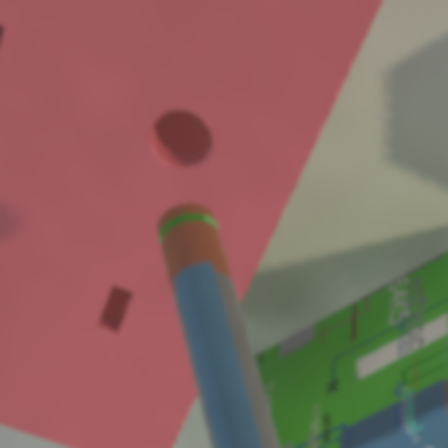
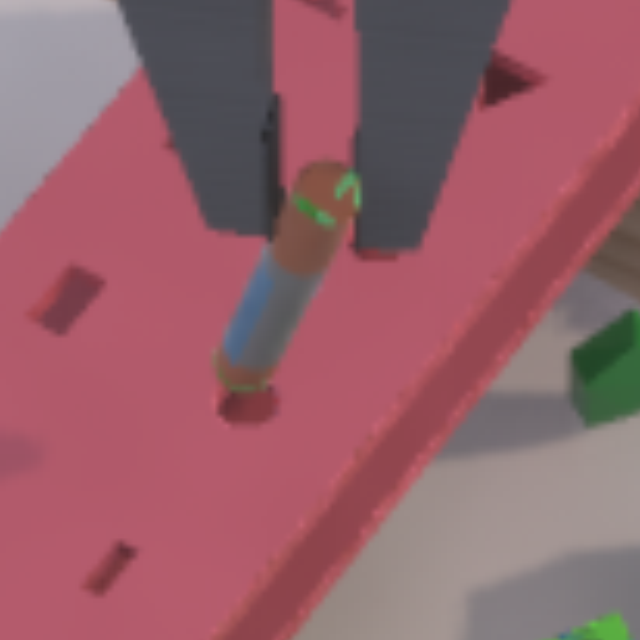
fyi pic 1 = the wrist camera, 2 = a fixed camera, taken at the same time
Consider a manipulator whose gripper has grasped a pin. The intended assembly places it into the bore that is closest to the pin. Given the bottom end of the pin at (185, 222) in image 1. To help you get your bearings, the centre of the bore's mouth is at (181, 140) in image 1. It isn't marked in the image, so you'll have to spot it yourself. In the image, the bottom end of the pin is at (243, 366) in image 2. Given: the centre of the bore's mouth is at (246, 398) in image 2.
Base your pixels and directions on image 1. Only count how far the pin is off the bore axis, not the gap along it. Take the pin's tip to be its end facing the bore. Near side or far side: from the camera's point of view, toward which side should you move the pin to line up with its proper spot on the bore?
Near side
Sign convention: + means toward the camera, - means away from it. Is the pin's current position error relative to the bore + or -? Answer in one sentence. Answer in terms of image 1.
The error is -.
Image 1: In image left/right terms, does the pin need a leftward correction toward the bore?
Yes
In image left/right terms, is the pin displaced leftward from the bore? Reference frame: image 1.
No
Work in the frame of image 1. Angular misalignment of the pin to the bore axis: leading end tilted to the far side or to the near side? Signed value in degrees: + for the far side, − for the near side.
-10
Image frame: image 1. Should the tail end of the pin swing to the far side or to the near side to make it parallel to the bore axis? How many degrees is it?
10° to the near side
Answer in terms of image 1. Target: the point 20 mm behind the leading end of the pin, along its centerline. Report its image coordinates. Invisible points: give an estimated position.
(217, 340)
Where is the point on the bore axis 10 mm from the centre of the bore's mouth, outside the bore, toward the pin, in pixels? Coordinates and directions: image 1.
(173, 179)
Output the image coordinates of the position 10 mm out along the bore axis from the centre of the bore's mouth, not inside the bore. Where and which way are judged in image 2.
(239, 356)
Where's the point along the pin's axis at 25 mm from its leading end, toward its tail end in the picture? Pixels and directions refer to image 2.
(270, 310)
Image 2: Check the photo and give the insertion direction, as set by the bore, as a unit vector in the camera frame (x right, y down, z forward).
[-0.06, 0.47, 0.88]
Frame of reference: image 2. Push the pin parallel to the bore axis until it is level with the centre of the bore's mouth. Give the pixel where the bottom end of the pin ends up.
(253, 425)
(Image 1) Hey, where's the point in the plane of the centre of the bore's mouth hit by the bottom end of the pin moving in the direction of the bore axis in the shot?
(195, 166)
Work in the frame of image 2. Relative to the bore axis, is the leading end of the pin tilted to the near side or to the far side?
far side
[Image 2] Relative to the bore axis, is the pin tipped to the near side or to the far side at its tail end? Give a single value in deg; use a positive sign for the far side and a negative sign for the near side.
-18
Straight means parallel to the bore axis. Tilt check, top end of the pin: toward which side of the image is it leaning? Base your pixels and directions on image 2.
Right
